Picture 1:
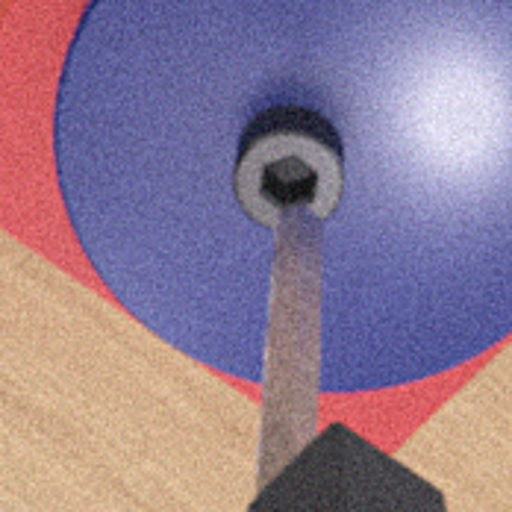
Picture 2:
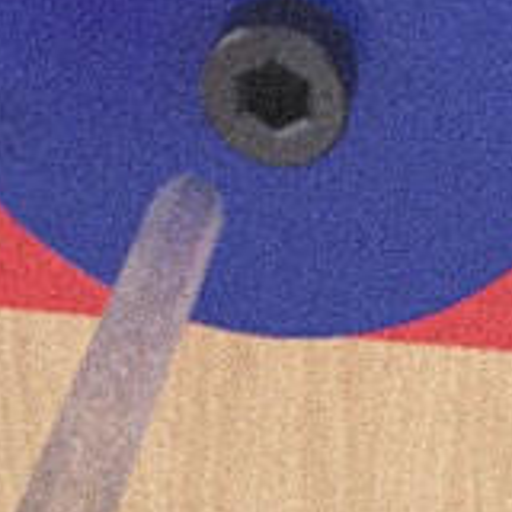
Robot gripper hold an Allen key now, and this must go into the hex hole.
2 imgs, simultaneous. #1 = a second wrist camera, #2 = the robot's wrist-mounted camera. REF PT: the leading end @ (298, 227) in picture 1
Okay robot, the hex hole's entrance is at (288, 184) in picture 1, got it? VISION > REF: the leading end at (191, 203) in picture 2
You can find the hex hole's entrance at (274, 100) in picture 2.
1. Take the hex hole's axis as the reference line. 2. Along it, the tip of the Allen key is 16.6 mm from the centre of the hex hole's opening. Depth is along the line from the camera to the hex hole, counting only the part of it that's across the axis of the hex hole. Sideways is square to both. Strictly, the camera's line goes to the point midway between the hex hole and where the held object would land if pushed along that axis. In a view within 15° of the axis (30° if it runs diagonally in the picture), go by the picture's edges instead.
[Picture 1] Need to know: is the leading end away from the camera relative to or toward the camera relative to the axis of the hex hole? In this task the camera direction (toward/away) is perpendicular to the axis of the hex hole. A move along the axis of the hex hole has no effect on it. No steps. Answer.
toward
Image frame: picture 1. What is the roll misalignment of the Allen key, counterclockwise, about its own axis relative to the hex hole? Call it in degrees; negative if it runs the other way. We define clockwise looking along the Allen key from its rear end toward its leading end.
0
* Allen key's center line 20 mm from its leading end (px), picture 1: (293, 333)
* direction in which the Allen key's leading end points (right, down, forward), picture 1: [0.01, -0.59, 0.81]
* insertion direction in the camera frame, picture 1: [0.01, -0.59, 0.81]
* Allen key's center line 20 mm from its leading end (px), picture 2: (134, 345)
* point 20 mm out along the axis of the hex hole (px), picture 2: (232, 216)
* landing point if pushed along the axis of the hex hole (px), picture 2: (229, 108)
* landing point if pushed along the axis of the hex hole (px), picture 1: (302, 154)
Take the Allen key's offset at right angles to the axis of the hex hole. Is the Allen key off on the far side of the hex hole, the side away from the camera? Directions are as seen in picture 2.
Yes
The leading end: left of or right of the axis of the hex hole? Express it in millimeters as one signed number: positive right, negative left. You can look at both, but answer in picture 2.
-3.0
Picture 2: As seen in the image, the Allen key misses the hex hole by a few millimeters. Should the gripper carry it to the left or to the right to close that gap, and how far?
To the right, 3.0 mm
